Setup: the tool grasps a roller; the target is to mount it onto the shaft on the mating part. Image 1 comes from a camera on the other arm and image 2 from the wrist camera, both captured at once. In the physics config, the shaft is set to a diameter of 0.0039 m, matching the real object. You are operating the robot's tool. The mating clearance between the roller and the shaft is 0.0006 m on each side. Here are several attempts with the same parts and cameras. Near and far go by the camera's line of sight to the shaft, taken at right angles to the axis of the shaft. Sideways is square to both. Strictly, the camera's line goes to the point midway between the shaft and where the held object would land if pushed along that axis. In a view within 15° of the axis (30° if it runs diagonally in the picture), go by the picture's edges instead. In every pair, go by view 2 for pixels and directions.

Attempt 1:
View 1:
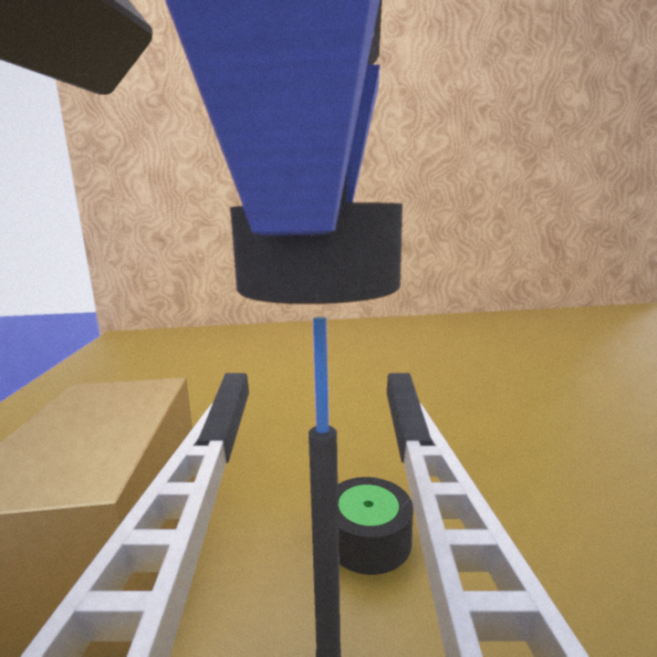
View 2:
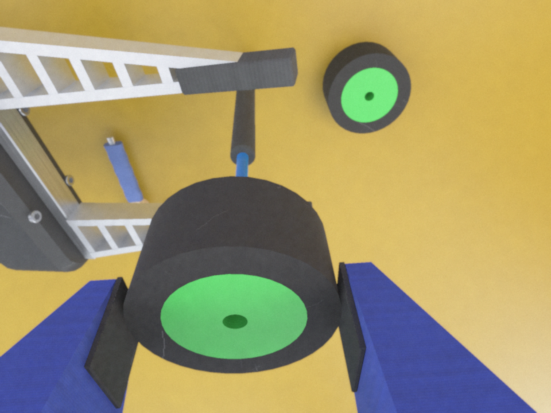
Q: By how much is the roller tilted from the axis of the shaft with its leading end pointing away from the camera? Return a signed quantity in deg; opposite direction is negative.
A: 0.0
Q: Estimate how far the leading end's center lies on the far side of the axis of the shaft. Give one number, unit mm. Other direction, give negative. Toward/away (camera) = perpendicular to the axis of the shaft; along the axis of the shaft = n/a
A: 0.0

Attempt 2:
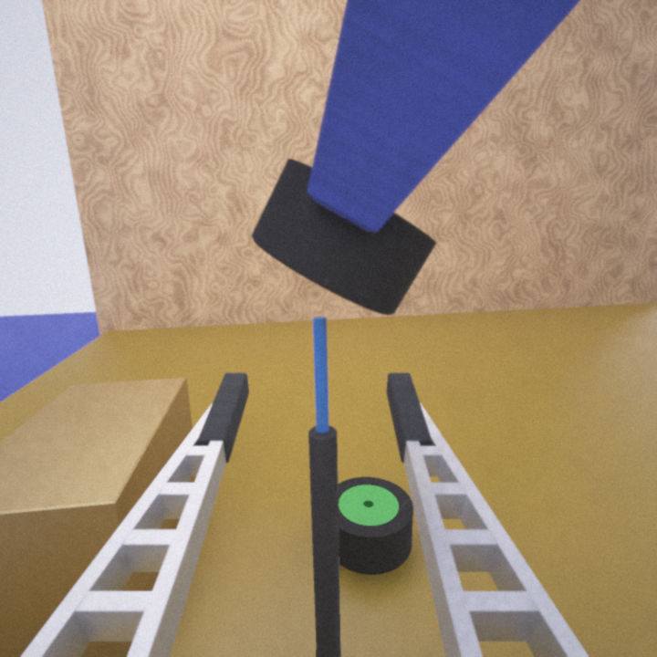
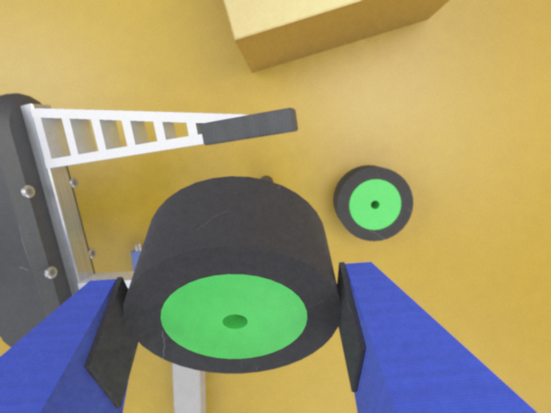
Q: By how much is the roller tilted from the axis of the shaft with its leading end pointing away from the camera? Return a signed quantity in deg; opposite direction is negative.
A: -24.4
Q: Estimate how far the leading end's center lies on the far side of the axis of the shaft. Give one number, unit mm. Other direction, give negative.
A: 0.1

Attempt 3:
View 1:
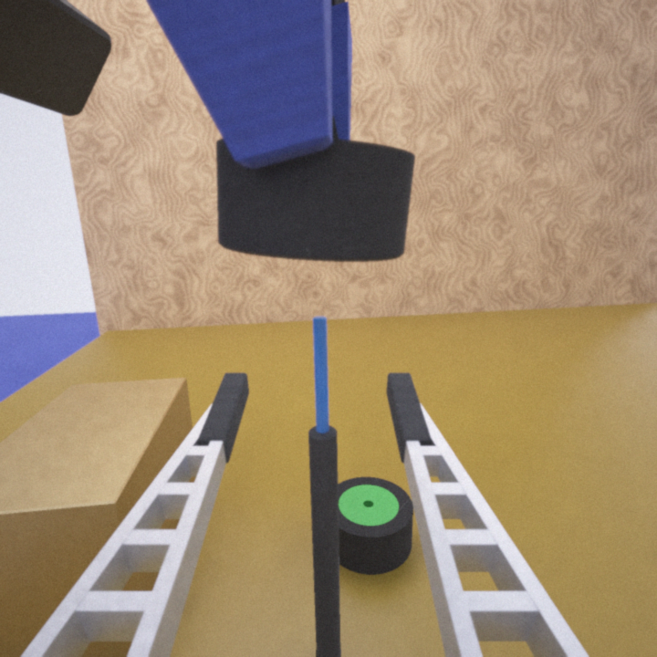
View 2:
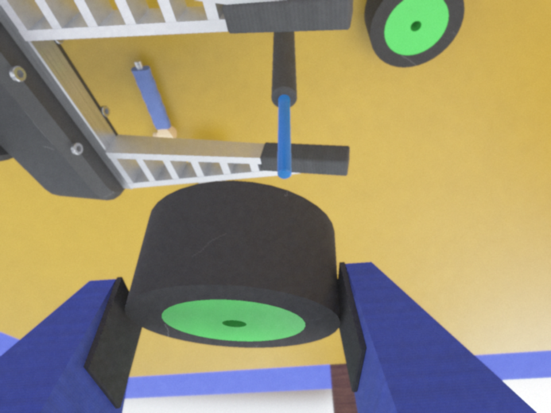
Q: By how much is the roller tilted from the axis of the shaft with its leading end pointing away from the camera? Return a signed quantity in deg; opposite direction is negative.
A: -5.0
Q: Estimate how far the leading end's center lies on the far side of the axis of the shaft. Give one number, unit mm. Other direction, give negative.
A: 0.8

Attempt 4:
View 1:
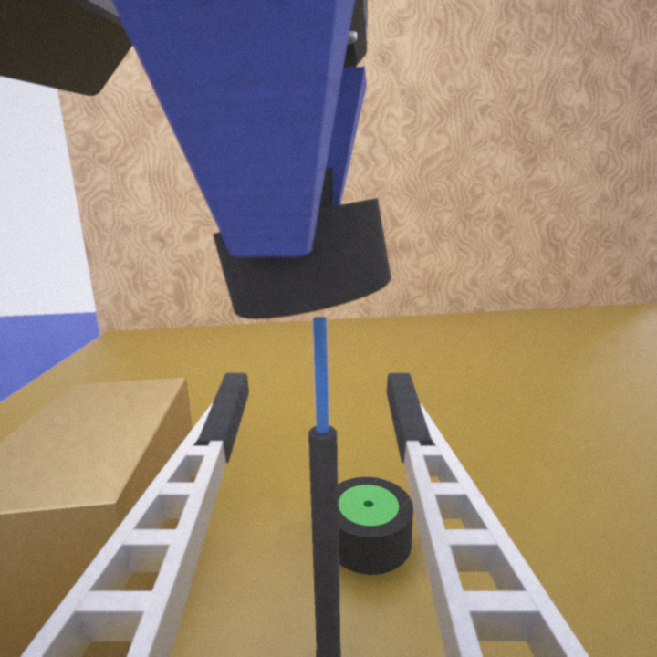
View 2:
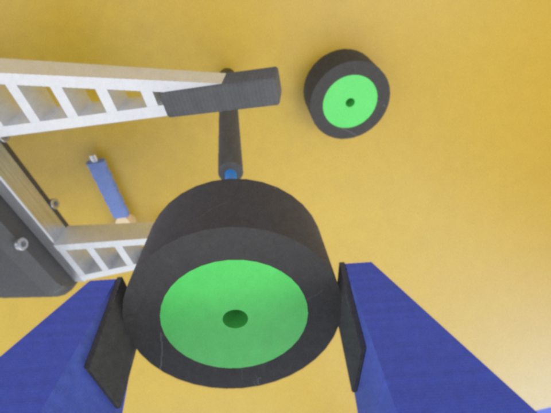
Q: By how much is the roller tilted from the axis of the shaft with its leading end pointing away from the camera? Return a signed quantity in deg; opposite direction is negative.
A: 10.4
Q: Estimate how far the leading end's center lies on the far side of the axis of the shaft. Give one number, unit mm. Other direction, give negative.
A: -1.9

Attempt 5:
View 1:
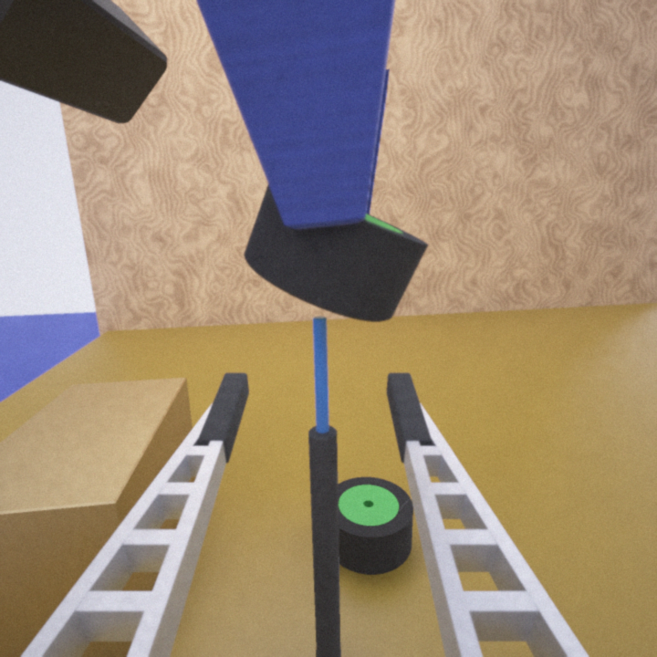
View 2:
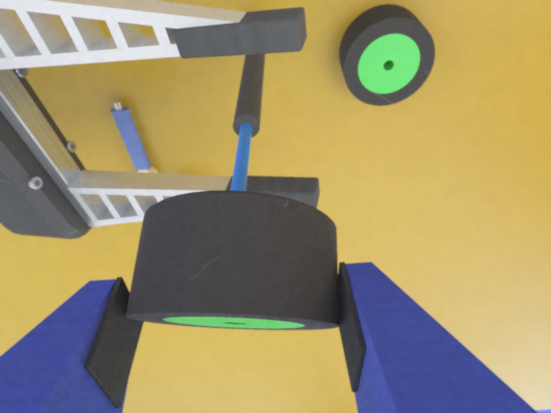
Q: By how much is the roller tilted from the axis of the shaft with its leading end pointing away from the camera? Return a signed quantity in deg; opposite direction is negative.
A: -24.3
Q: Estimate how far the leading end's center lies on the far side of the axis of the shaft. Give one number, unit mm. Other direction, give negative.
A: -0.4

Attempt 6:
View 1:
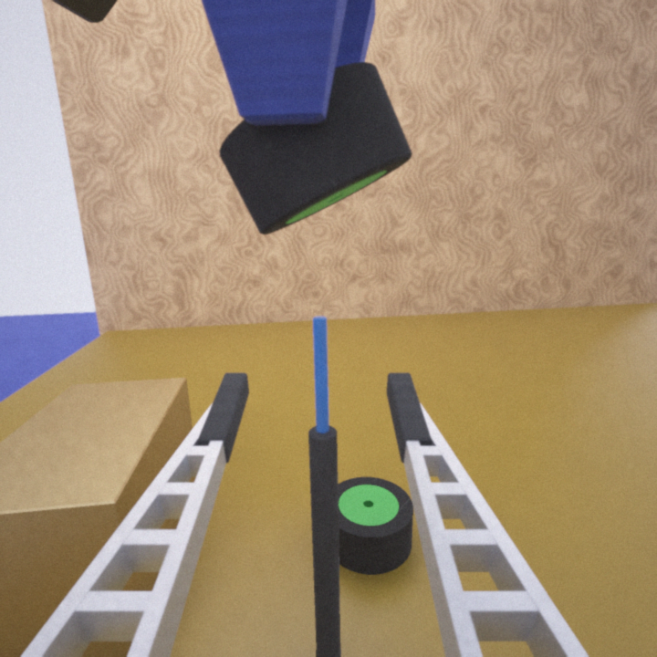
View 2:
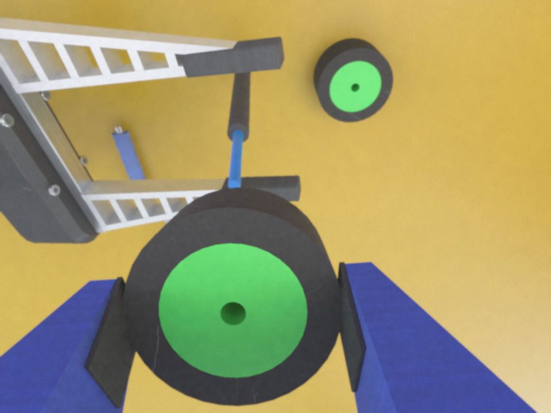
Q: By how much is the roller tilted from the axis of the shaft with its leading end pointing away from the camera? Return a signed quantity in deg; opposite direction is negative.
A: 24.8
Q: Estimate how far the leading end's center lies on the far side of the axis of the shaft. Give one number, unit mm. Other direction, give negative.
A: 4.2
